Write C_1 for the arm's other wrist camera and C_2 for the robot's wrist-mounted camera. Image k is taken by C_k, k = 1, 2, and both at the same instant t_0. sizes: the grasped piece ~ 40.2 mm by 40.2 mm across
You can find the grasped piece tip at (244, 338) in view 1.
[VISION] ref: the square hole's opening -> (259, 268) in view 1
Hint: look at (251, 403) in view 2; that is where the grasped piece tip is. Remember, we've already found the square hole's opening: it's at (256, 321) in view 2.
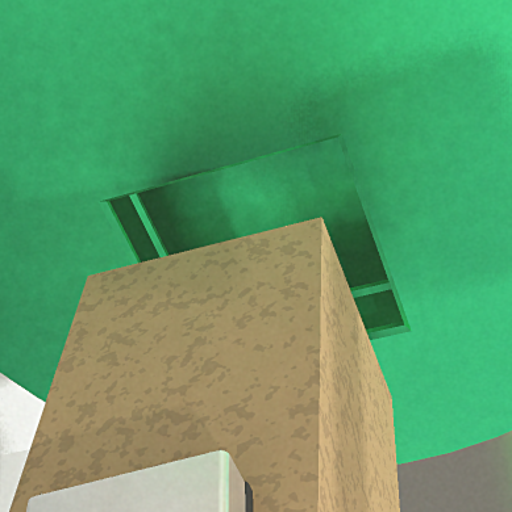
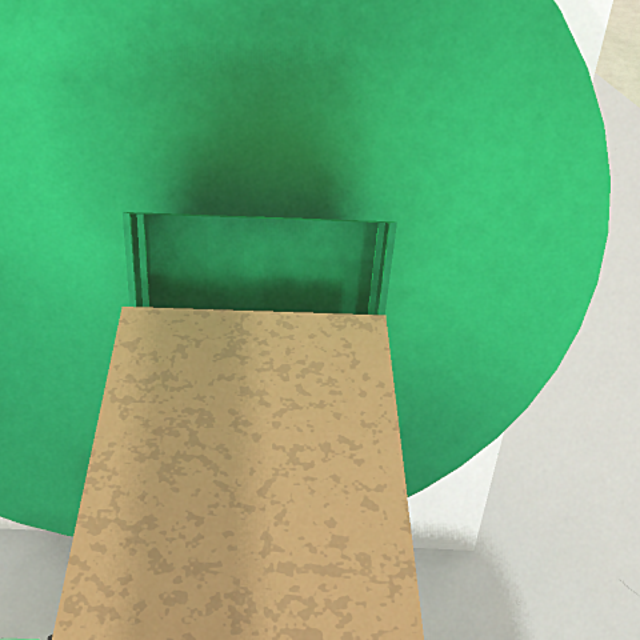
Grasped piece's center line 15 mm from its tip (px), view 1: (236, 403)
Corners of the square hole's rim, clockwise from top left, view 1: (105, 204), (337, 140), (405, 328), (194, 374)
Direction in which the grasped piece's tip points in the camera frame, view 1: [0.09, -0.56, 0.82]
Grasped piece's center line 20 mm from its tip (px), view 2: (247, 500)
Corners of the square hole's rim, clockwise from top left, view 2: (128, 217), (390, 226), (366, 412), (142, 403)
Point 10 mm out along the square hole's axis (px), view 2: (254, 359)
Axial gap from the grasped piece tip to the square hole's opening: 19 mm
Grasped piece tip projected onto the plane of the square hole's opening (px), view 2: (255, 328)
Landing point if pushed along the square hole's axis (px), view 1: (250, 269)
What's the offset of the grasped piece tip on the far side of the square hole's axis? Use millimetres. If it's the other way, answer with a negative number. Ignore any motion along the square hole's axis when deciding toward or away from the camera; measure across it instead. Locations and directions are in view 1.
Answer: +1
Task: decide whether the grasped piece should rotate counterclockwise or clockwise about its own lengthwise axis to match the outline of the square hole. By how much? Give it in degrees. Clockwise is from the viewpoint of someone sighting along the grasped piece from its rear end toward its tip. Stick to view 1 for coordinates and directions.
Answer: 0 degrees
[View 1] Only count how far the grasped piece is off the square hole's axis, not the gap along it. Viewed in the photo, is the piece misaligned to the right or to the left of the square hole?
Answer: Left
